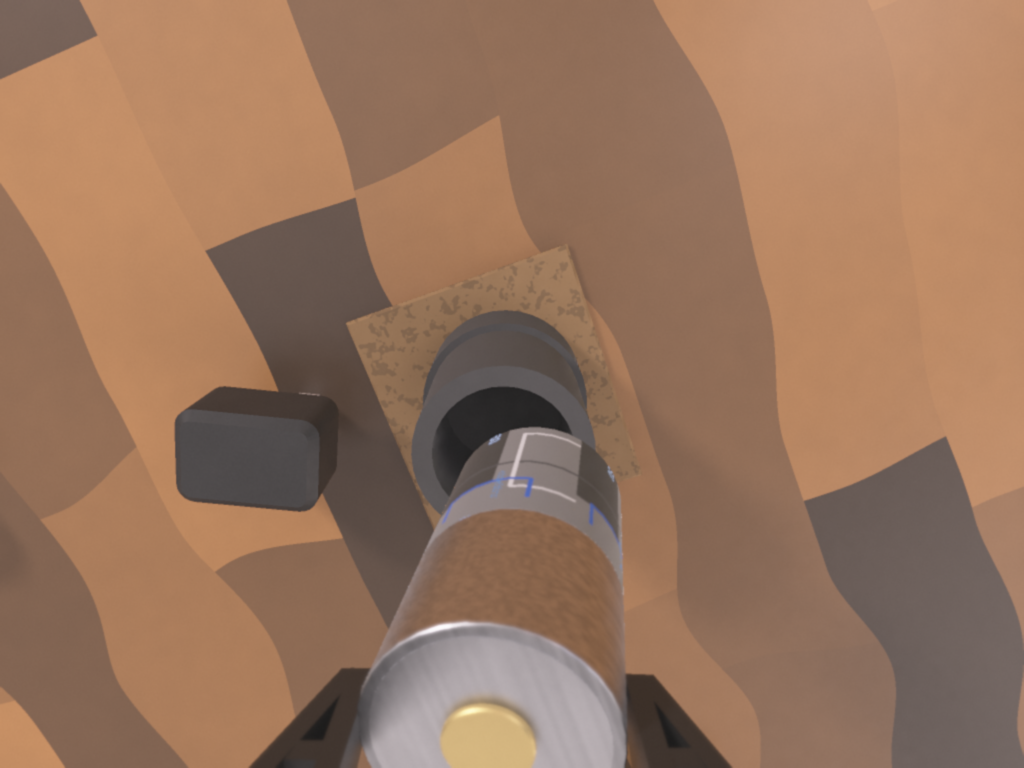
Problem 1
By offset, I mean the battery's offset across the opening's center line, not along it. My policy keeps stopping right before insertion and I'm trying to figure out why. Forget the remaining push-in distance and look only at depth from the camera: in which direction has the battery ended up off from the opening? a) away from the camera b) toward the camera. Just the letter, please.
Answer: a
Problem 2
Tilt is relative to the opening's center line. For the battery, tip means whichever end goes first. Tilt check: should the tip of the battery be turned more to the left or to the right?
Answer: left
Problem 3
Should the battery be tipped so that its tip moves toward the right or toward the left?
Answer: Its tip should move toward the left.
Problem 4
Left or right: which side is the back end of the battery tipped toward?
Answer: Left
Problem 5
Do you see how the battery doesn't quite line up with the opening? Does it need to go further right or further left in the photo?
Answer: It needs to go further left.
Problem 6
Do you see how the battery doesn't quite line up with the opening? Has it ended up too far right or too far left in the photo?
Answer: It's ended up too far right.
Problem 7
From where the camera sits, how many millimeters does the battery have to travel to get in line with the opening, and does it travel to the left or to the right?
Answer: 7 mm, to the left
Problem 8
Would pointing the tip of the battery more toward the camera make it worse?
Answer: Yes
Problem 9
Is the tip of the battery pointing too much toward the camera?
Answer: Yes
